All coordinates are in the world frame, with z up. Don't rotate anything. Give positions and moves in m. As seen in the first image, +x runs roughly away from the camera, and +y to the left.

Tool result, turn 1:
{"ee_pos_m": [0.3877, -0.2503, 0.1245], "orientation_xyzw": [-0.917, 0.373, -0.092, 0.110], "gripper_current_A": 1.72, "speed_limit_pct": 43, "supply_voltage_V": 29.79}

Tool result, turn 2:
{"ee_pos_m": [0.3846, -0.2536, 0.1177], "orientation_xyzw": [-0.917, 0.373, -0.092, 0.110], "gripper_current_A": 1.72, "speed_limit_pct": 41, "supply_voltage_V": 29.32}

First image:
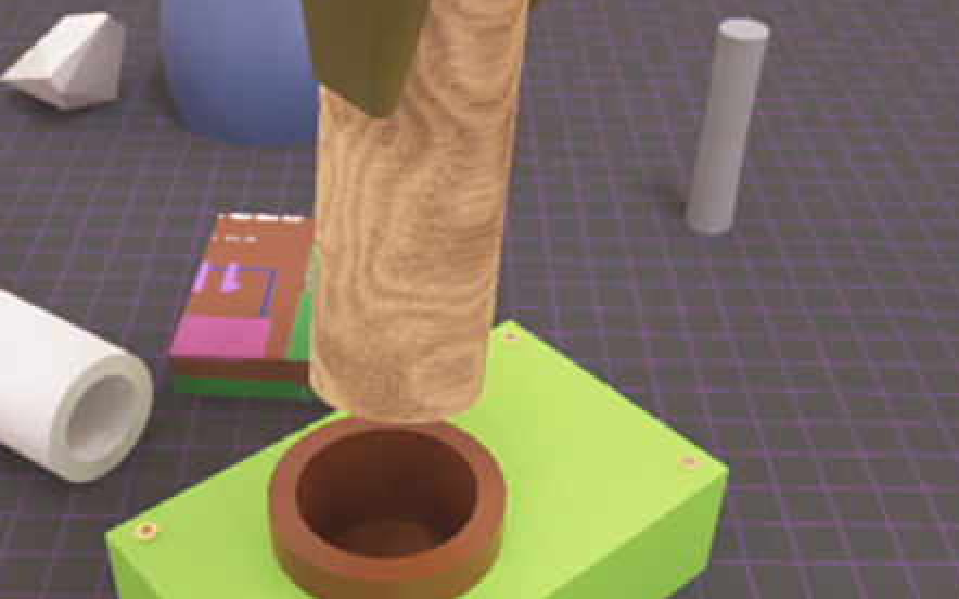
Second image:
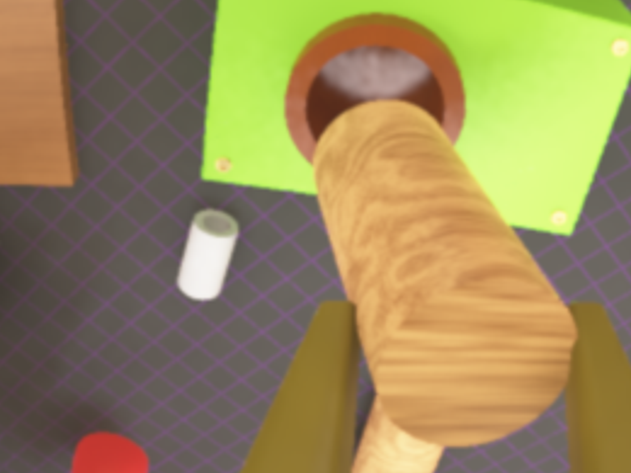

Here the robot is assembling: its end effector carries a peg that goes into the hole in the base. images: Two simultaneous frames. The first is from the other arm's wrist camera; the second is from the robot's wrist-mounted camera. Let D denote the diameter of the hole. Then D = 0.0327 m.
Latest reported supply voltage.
29.32 V
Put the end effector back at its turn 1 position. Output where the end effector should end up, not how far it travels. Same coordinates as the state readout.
[0.3877, -0.2503, 0.1245]
